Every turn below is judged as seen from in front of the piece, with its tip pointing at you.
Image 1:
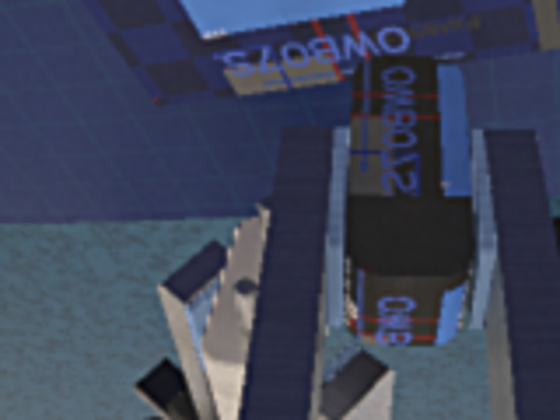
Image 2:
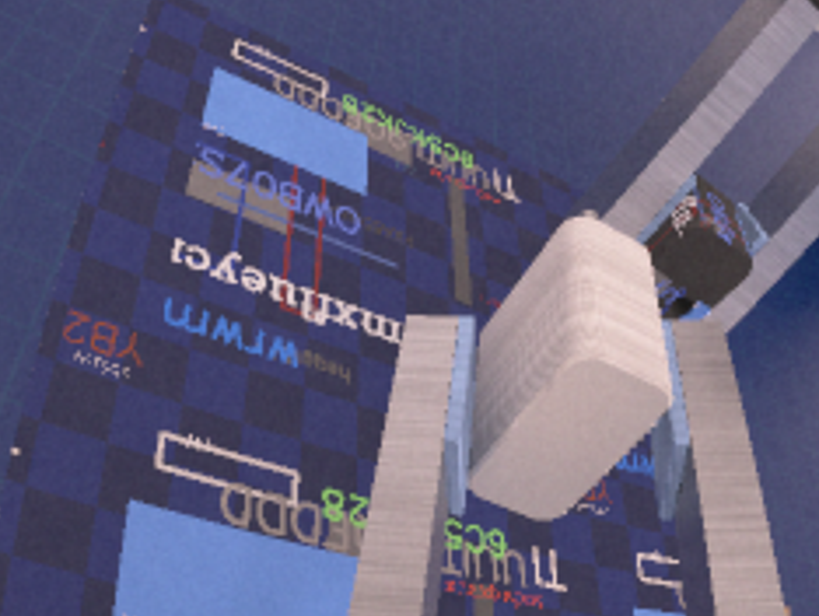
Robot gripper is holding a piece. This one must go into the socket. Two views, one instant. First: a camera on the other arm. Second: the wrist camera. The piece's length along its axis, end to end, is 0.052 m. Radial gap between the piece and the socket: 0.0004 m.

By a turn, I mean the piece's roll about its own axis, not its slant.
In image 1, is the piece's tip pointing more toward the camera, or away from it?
toward

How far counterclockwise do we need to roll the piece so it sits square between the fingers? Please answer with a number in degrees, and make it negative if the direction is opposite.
-30.4

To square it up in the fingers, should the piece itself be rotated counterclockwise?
no
